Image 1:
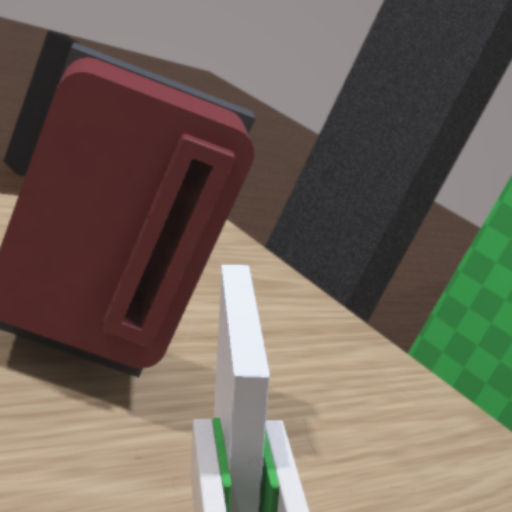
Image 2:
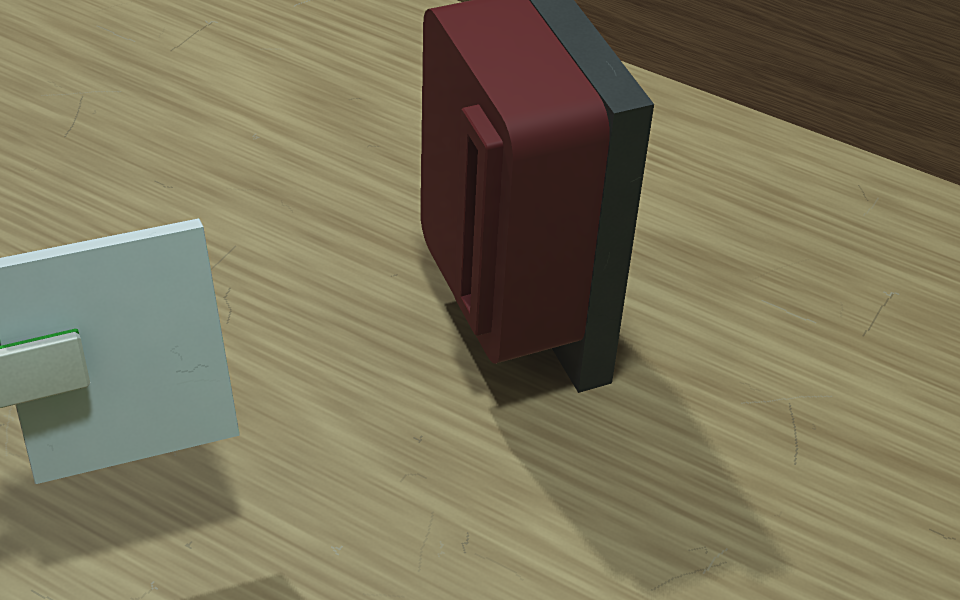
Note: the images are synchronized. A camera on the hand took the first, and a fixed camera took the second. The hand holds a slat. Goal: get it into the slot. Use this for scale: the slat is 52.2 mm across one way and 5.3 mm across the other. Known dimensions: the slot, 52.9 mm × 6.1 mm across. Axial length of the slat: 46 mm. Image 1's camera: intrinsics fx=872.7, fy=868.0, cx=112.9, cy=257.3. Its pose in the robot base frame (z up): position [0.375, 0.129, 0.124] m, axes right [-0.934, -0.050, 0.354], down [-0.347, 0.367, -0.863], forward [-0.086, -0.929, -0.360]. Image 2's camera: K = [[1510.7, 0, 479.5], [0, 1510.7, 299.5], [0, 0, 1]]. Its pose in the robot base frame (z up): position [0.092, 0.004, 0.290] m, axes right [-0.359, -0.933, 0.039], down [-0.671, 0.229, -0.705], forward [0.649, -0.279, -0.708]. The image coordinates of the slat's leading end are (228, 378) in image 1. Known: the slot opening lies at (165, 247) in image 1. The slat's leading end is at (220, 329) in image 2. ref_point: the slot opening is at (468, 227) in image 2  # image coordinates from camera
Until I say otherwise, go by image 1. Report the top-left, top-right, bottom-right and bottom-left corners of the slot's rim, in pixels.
(192, 158), (213, 166), (141, 329), (121, 322)

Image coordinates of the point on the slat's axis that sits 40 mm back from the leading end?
(239, 493)

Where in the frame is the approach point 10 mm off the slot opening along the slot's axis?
(166, 261)

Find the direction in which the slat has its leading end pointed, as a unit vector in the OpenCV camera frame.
[0.07, -0.36, 0.93]

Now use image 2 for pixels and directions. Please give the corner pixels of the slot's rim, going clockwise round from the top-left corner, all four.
(467, 134), (477, 150), (469, 312), (460, 296)

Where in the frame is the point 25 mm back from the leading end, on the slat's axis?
(107, 354)

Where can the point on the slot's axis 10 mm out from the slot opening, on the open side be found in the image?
(430, 237)

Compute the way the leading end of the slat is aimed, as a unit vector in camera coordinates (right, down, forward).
[0.94, -0.21, 0.26]

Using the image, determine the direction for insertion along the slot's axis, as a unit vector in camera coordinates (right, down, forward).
[0.93, -0.24, 0.29]

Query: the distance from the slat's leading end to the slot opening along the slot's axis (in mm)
65 mm

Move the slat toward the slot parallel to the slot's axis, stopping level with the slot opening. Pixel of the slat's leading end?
(488, 261)

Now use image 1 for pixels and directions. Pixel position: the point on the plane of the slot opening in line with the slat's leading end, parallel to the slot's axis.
(207, 263)

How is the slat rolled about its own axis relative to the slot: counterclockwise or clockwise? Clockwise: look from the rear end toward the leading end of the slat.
Counterclockwise

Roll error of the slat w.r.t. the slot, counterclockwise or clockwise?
Counterclockwise

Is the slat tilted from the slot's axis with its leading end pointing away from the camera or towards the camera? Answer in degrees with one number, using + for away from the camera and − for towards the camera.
1.2

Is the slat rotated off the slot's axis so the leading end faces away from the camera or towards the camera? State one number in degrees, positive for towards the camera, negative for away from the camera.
-1.2

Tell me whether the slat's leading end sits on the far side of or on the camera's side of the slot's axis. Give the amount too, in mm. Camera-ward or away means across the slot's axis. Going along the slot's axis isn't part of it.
Far side, 6 mm

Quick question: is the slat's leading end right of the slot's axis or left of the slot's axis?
Right
